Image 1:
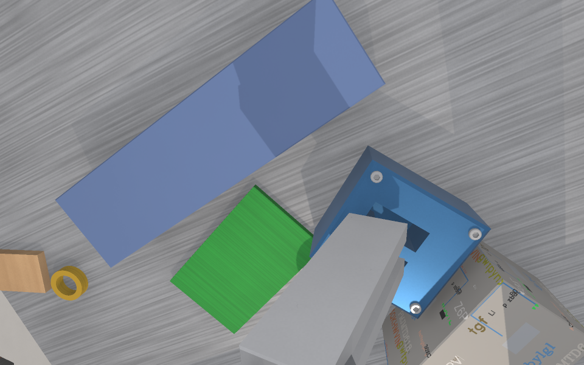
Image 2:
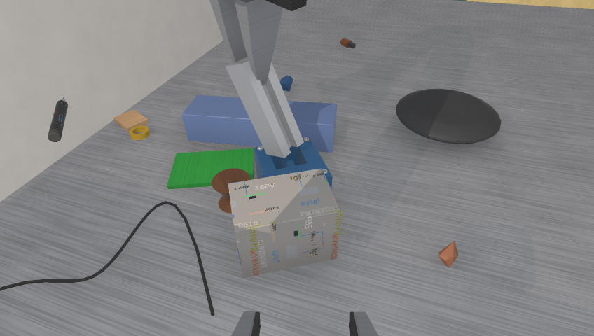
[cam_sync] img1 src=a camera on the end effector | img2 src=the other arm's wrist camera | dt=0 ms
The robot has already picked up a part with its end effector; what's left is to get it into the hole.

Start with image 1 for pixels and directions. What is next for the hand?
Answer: Swing the part's back end 22° right, pivoting on its tip. Turn it 30° clockwise, as seen from its back end. Shift the part 3.9 mm right and 3.1 mm farther from the camera. Then push it straight in.
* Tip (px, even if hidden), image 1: (376, 243)
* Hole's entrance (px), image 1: (385, 242)
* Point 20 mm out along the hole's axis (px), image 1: (389, 261)
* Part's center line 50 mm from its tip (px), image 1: (335, 310)
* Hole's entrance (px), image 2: (287, 156)
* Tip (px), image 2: (285, 148)
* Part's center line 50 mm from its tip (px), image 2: (264, 100)
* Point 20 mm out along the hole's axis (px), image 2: (286, 139)
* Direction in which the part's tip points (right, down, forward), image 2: [0.35, 0.82, 0.46]
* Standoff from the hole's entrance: 6.0 mm
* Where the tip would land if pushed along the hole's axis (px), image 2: (285, 153)
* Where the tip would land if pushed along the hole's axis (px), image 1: (375, 237)

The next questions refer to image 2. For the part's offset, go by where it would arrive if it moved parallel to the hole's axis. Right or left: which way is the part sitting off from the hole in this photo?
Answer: left
